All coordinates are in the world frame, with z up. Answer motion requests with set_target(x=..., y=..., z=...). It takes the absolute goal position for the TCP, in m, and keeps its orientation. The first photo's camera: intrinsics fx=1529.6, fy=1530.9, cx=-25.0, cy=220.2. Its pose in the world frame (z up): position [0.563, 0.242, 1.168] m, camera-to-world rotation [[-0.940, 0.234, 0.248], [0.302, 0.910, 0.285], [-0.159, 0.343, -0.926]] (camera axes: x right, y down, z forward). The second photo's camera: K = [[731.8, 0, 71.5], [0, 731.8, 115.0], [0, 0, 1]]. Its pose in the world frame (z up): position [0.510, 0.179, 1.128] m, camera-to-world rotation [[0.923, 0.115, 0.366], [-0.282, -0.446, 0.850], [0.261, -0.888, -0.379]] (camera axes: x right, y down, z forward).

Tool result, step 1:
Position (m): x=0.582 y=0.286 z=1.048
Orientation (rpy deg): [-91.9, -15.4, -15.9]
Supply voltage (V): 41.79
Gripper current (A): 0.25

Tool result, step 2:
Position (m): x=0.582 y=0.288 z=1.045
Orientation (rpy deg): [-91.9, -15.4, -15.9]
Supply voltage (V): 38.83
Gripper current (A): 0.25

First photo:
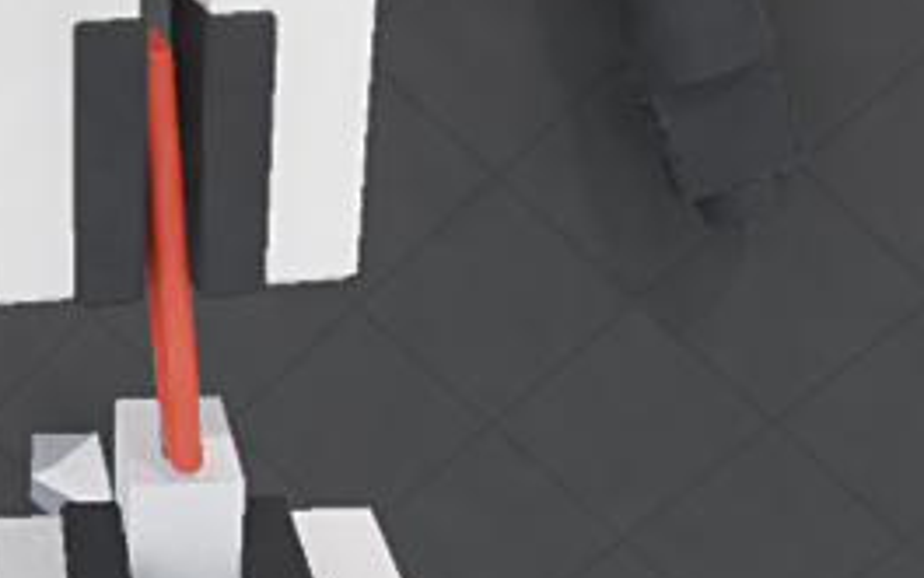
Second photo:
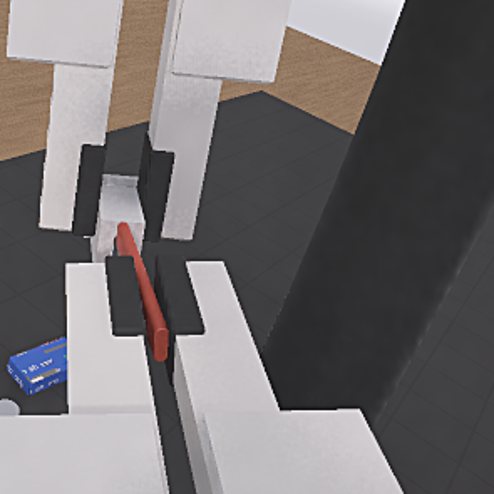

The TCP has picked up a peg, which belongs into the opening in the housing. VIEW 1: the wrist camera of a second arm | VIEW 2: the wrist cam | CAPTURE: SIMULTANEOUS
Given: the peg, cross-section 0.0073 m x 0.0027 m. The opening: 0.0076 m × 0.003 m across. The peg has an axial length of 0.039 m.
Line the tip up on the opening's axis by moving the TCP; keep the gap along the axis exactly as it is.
set_target(x=0.583, y=0.288, z=1.041)
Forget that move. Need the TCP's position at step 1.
x=0.582 y=0.286 z=1.048
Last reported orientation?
[-91.9, -15.4, -15.9]
